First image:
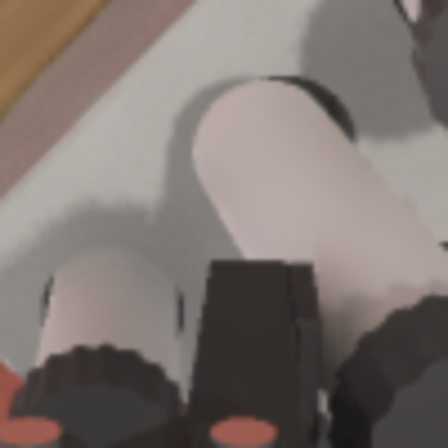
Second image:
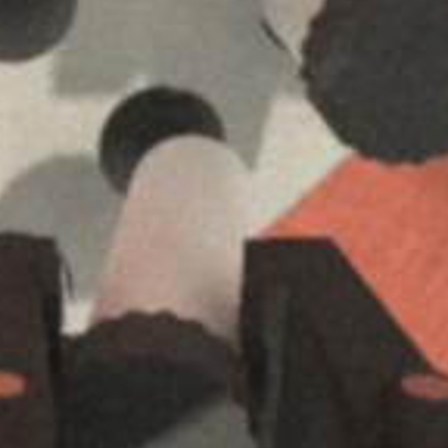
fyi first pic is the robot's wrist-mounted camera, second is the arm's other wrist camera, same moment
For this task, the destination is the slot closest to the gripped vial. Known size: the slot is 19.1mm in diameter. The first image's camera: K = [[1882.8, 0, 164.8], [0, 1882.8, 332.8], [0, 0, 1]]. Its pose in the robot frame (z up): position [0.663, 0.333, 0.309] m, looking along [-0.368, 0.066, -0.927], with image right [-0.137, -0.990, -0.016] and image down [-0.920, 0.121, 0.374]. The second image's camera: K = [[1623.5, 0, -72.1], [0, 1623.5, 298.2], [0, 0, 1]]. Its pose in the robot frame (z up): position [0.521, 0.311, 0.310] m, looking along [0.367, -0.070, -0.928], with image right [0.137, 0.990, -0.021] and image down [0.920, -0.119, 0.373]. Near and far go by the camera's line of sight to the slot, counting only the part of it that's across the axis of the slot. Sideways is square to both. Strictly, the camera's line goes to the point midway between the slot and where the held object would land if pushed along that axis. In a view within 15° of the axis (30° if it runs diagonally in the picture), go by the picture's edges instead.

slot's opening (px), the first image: (282, 148)
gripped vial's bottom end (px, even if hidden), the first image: (261, 146)
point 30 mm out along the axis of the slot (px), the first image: (293, 222)
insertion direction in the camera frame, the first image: [0.02, -0.37, 0.93]
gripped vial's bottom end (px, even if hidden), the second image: (191, 192)
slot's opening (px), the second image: (161, 147)
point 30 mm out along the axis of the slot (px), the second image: (187, 212)
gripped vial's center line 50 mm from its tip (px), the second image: (167, 316)
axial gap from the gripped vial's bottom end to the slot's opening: 11.0 mm
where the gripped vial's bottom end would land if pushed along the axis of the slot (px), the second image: (182, 169)
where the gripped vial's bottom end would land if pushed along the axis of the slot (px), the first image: (258, 122)
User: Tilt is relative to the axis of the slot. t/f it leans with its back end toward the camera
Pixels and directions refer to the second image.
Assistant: true
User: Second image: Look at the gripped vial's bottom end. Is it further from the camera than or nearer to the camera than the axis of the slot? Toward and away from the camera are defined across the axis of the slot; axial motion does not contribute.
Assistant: further
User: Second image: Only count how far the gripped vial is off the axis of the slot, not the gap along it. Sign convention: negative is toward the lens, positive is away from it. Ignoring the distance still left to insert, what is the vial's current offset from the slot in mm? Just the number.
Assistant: 4.4
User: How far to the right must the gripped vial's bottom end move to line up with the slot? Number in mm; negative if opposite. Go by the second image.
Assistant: -1.5
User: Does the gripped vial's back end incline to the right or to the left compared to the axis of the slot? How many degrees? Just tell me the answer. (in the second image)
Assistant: left, 9.1 deg
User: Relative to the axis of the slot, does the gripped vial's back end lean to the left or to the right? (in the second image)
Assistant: left
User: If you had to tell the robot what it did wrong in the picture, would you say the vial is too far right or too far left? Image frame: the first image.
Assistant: I'd say it's too far left.
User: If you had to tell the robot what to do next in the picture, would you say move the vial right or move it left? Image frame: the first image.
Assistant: I'd say move it right.
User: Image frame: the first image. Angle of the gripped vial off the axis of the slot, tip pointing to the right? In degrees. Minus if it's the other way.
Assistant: -10.2
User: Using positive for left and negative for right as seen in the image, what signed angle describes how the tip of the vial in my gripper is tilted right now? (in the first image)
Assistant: 10.2°
